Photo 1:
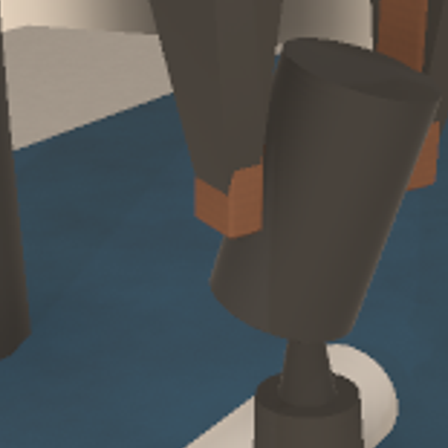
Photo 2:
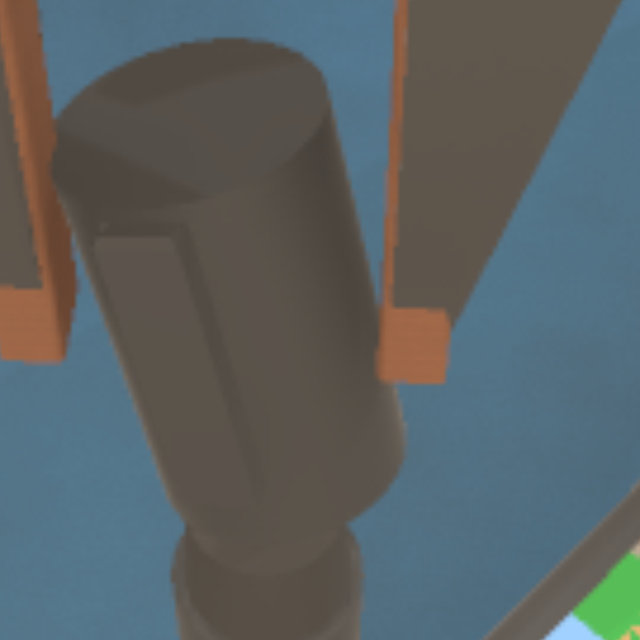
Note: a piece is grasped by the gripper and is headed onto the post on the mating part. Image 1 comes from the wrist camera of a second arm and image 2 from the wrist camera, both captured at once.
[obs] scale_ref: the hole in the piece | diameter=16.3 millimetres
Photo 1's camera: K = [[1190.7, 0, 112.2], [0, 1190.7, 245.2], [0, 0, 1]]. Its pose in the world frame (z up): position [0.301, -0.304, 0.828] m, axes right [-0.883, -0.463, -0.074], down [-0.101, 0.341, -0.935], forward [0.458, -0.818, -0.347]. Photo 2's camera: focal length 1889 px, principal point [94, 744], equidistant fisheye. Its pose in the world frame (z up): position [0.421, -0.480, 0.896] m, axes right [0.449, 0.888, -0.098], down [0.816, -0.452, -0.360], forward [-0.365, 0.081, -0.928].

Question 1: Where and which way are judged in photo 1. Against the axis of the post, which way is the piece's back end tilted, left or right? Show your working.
Lower end at [281, 301]
30 mm back along its center line: [352, 96]
If it were straight, that would be at [275, 83]
The difference has a component of 76.5 px right
At about 8.13 px/mm, that's 76.5 / 8.13 = 9.4 mm
Its back end leans asin(9.4 / 30) = 18° that way, so its lower end points left
=> right

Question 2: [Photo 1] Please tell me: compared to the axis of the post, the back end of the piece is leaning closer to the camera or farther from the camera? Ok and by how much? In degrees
closer, 5°

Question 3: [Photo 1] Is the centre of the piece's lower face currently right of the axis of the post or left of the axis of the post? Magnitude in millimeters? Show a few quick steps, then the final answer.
Lower end at [281, 301], post at [306, 335]
Gap along the axis ≈ 4.5 mm
Pushed straight on, it lands at [282, 332]
Its miss has a component of 24.0 px left
Scale that way ≈ 7.46 px/mm
Offset = 24.0 / 7.46 = 3.2 mm
=> left, 3.2 mm

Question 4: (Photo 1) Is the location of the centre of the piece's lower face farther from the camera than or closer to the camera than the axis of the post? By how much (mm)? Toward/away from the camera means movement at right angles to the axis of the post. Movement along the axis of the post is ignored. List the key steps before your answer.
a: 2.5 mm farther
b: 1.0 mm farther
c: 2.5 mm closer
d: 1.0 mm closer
Photo 1: lower end at [281, 301], post at [306, 335]
Photo 2: lower end at [284, 455], post at [263, 453]
Let g be the gap along the axis, d the offset away from photo 1's camera, and s the offset to the right in photo 1
s ≈ -3.2 mm
In photo 1 it looks 4.5 mm out along the axis: 0.91 g + 0.42 d = 4.5
In photo 2 it looks -0.3 mm out along the axis: 0.5 g - 0.64 d + 0.59 s = -0.3
Solving: g = 4.5 mm, d = 1.0 mm
=> b
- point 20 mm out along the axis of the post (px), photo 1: [303, 194]
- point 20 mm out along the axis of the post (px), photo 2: [257, 320]
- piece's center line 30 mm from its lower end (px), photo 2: [197, 160]
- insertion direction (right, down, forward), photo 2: [0.10, 0.36, 0.93]
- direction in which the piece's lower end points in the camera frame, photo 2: [0.27, 0.59, 0.76]
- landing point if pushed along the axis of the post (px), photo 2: [284, 482]
